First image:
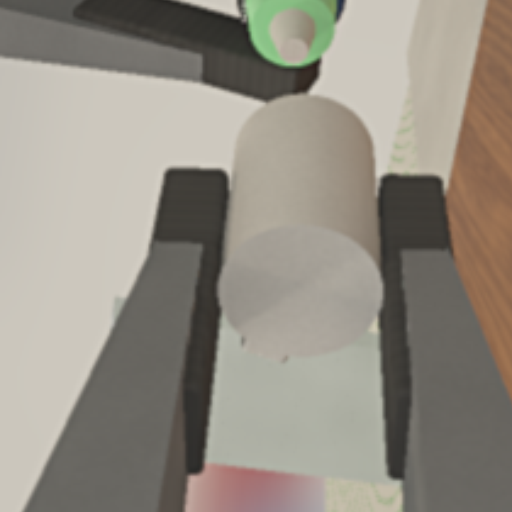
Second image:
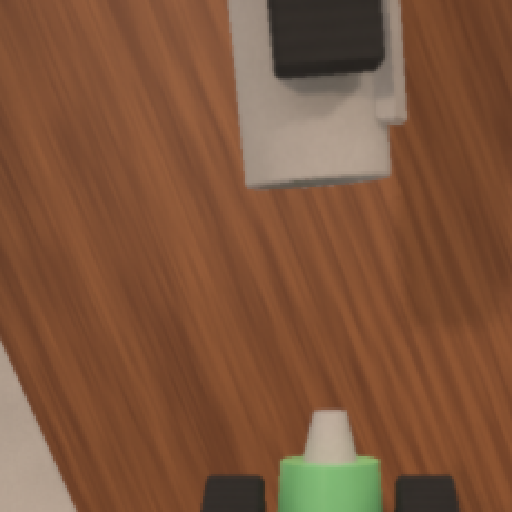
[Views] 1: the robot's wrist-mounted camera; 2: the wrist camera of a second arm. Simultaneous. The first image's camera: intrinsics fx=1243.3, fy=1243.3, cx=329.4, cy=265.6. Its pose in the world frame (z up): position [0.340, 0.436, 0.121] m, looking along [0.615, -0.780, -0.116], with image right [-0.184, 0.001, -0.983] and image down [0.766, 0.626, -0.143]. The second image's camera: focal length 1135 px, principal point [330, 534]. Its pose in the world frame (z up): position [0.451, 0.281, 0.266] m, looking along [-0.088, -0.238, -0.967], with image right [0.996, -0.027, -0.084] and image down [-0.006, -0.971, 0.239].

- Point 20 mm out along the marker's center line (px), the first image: [297, 121]
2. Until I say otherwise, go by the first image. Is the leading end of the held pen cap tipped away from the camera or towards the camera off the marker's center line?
Away
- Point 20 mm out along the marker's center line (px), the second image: [330, 264]
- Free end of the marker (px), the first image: [293, 51]
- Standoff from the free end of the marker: 0.0307 m
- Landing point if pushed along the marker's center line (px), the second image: [319, 410]
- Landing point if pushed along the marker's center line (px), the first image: [298, 43]
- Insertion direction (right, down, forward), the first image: [-0.05, -0.65, 0.76]
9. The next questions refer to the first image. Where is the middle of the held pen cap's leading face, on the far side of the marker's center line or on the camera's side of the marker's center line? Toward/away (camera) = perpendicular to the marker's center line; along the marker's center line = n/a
Camera's side
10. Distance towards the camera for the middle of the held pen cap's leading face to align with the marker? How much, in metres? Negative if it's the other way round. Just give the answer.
-0.0015
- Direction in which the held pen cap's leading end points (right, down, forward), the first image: [0.00, -0.58, 0.81]
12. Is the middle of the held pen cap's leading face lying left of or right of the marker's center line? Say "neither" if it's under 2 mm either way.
neither
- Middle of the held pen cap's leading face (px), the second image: [318, 182]
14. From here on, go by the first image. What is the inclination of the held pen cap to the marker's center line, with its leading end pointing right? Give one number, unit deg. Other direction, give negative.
+2
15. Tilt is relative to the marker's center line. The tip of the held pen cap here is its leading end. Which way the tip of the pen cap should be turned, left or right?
It should be turned to the left.
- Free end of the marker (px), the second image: [330, 411]
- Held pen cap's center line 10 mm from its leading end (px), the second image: [312, 104]
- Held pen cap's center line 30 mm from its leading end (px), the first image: [300, 282]
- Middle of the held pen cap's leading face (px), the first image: [304, 155]
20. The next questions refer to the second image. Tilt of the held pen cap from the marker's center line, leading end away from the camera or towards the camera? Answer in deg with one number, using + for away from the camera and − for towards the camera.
+3
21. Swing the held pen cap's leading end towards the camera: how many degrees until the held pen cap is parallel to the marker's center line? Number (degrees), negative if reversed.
+3
